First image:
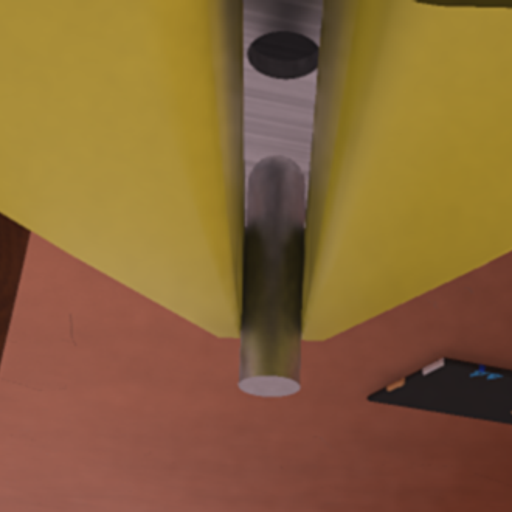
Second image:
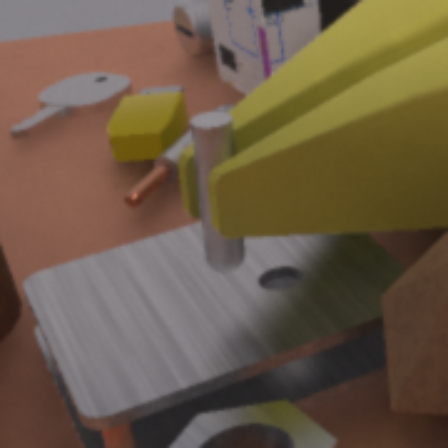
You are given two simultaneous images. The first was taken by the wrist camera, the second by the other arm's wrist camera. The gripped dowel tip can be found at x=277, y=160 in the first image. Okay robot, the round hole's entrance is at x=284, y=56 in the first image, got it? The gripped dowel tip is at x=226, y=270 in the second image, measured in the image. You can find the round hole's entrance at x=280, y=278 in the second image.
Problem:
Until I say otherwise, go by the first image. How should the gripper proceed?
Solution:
Tilt the gripped dowel's back end 3 deg away from the viewer, pivoting on its tip. Move the gripped dowel 11.3 mm toward the viewer. Then guide it straight in.
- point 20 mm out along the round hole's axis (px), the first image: x=274, y=211
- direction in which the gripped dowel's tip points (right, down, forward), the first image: [0.04, -0.97, 0.25]
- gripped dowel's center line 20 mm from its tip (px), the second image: x=216, y=174
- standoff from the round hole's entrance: 7.0 mm
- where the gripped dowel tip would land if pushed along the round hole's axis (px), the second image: x=232, y=301
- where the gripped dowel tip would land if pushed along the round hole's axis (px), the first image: x=280, y=111

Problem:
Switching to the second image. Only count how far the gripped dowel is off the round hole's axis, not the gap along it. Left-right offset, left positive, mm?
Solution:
9.9 mm
